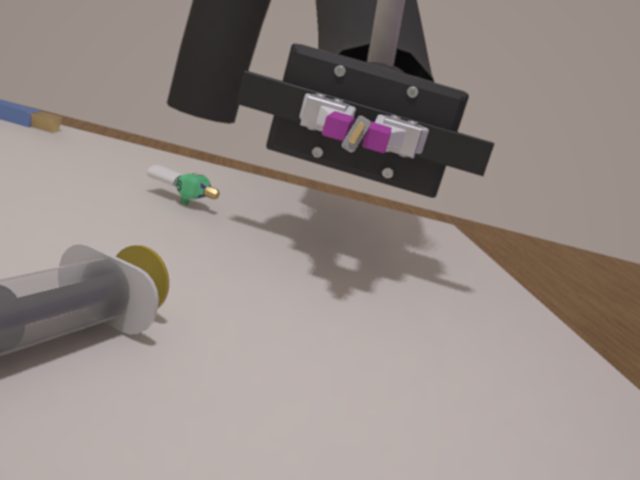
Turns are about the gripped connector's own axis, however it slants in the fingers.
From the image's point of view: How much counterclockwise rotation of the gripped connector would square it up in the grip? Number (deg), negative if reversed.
+15
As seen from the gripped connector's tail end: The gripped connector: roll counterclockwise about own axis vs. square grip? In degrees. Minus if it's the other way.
+15
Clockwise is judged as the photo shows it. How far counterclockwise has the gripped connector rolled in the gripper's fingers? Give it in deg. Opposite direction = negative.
-15
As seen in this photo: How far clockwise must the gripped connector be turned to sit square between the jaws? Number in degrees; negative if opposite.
-15
